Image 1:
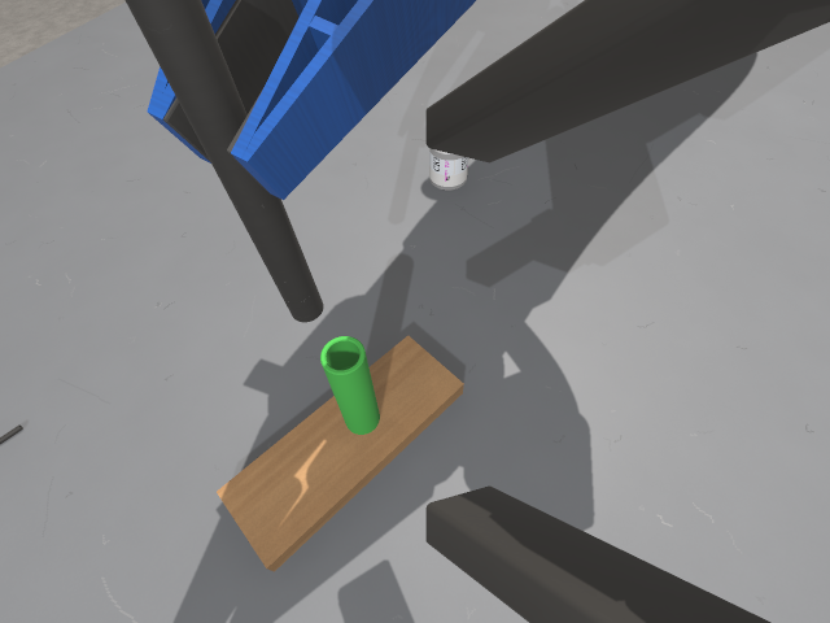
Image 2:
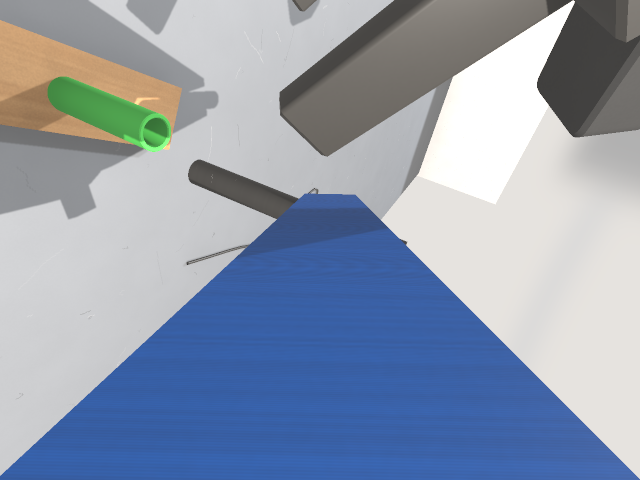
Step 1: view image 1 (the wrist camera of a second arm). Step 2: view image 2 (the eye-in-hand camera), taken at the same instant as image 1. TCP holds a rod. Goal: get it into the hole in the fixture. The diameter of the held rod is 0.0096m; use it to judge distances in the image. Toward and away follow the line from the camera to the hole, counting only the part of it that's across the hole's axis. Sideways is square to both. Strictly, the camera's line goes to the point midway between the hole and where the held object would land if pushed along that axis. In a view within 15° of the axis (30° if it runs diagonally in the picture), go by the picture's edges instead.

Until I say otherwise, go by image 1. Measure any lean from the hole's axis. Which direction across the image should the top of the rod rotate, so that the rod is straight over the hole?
Right
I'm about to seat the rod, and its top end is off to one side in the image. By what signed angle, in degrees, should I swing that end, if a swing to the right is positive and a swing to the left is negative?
2.4°
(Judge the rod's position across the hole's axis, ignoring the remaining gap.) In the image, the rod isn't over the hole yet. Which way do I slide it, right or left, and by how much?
Right, 5.5 mm
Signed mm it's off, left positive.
5.5 mm
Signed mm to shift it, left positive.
-5.5 mm
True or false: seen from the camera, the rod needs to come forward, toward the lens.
True
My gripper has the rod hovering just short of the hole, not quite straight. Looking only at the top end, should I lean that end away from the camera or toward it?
Away from the camera.
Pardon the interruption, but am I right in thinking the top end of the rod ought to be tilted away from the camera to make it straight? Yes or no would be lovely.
Yes
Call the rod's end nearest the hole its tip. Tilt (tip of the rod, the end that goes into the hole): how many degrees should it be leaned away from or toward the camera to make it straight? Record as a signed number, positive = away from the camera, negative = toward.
-2.0°
